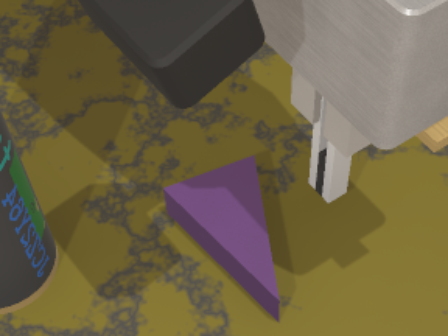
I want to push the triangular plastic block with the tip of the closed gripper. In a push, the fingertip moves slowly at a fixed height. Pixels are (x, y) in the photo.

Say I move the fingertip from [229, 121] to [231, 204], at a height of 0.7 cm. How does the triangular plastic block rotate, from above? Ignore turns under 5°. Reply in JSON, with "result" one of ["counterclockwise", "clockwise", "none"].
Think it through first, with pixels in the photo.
In the photo, it goes mostly down.
The center of mass is at [231, 224].
The push's line passes through the center of mass.
Pushing down, through the center of mass, slides it with almost no turn.
Answer: {"result": "none"}
